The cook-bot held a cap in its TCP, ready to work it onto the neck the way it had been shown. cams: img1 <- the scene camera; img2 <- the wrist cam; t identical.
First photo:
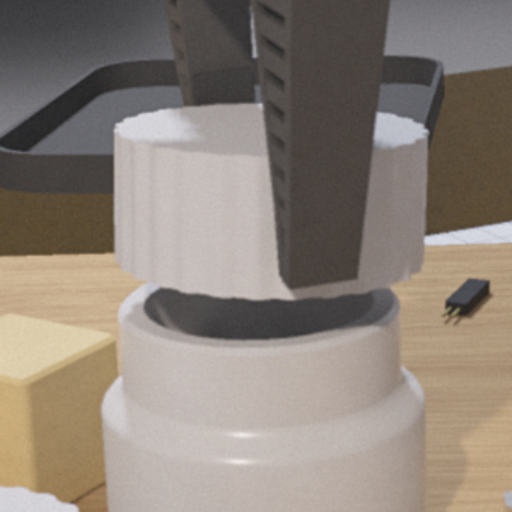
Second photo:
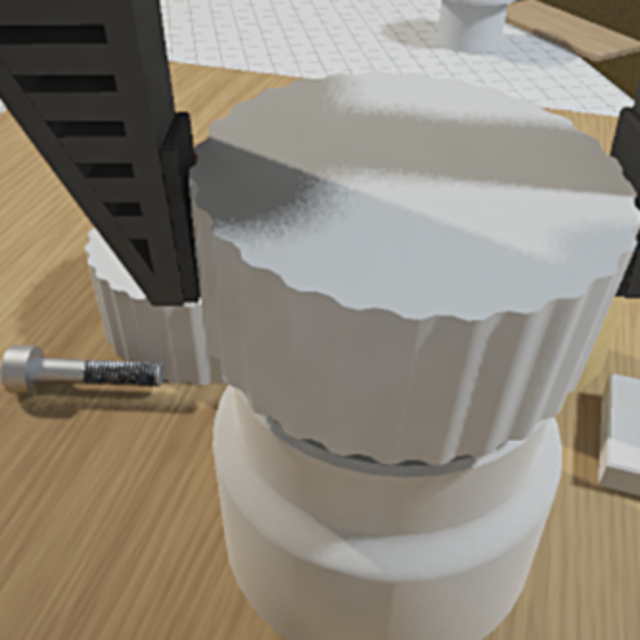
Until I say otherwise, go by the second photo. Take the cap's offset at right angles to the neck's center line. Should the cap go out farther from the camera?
Yes

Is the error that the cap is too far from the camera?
No

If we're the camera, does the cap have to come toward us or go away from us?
away from us

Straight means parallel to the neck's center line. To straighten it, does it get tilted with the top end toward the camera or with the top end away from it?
Top away

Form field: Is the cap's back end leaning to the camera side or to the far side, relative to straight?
The back end leans 3° to the camera side.

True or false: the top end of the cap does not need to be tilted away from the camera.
False

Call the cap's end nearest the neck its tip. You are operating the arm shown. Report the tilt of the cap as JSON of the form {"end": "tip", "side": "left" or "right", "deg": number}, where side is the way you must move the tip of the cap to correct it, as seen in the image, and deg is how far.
{"end": "tip", "side": "right", "deg": 2}

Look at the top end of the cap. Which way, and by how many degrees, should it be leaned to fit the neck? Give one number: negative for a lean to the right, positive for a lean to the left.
+2°
